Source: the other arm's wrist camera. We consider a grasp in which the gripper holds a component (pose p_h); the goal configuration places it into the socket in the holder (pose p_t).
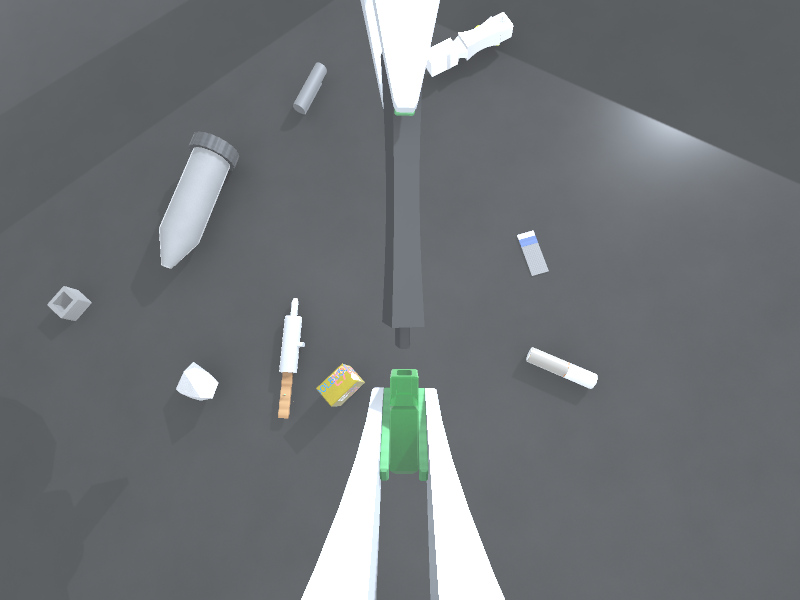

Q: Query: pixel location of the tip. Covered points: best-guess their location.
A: (402, 346)

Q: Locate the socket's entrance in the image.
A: (404, 372)

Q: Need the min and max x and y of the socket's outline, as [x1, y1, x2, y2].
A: [396, 369, 412, 375]

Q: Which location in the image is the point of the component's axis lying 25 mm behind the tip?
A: (402, 251)

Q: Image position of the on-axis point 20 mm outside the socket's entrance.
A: (404, 293)

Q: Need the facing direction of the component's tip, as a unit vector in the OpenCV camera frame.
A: [0.00, 1.00, 0.07]

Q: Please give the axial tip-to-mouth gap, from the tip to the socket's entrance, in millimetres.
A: 6.0

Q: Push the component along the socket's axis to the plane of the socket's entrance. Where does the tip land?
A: (402, 369)

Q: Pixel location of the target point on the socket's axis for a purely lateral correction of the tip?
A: (404, 349)

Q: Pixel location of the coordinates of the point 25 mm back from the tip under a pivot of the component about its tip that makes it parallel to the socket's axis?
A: (402, 251)

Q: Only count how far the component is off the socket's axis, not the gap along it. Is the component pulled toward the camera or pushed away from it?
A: pushed

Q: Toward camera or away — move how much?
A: 4.7 mm toward the camera.

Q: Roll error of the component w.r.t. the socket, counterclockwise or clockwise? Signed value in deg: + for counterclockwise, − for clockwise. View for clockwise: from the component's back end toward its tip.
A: +14.8

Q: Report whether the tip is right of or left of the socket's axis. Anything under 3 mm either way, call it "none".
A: none

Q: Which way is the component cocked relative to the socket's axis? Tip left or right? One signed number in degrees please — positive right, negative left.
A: +0.4

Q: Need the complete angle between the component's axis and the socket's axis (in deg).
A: 3.0
